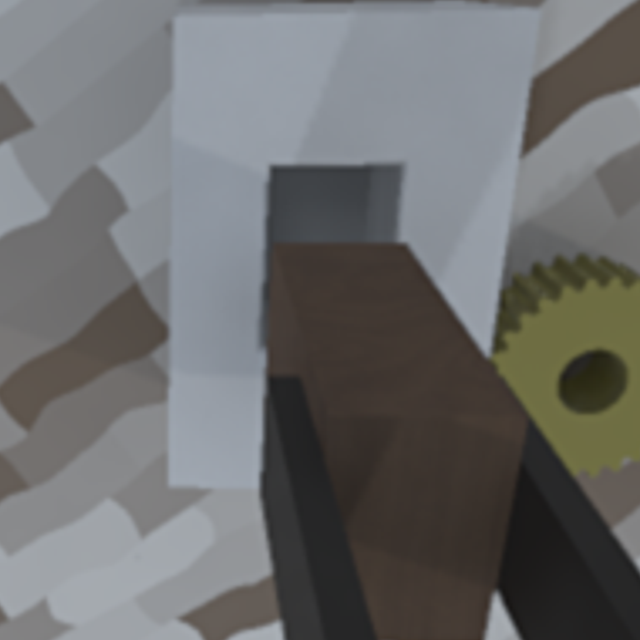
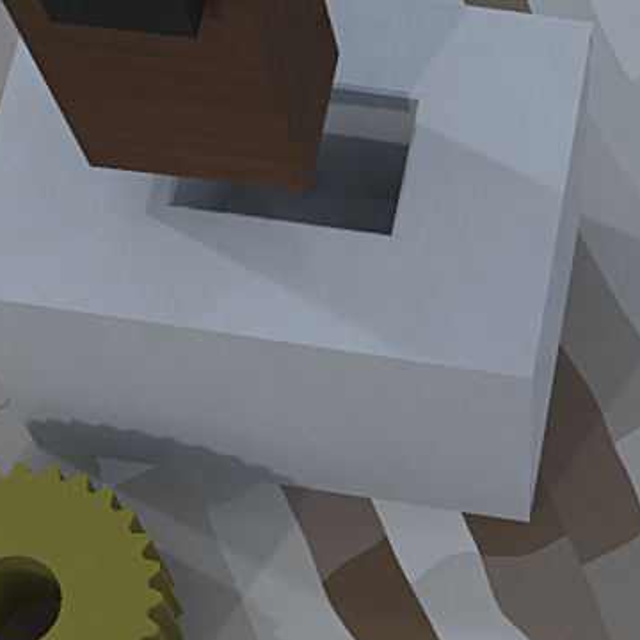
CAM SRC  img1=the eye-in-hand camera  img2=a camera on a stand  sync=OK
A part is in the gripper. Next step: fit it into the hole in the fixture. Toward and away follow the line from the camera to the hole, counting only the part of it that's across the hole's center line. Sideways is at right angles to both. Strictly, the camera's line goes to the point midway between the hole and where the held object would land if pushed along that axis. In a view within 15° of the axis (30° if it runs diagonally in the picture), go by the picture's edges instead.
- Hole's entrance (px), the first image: (329, 260)
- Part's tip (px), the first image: (331, 333)
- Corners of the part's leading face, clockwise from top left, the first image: (272, 243), (406, 241), (385, 416), (262, 416)
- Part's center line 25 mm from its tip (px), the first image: (361, 410)
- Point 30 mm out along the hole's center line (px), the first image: (360, 323)
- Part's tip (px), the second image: (215, 109)
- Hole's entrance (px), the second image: (296, 149)
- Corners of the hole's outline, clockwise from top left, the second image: (204, 67), (418, 97), (391, 233), (171, 202)
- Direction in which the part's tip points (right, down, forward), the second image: [0.06, 0.36, 0.93]
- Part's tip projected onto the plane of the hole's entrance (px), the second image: (223, 140)
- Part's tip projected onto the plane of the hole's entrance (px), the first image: (325, 319)
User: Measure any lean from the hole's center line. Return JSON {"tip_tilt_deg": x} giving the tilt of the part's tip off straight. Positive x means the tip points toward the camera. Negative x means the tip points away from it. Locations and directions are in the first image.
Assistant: {"tip_tilt_deg": 4}
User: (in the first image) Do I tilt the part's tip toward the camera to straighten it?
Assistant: No.
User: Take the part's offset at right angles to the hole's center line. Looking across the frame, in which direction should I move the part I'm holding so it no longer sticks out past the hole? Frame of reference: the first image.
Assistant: To the right.
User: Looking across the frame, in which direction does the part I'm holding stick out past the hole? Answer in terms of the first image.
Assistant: To the left.
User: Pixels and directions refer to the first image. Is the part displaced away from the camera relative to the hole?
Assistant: Yes
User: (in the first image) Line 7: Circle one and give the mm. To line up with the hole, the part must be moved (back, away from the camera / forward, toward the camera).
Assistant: Forward, toward the camera, 7.1 mm
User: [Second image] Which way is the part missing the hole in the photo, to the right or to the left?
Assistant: It's missing it to the left.
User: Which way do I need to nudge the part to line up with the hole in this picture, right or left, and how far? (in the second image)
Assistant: Right, 7.4 mm
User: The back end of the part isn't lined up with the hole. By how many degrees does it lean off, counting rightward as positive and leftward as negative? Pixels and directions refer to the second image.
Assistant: -4°
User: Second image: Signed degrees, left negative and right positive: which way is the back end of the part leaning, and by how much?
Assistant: -4°
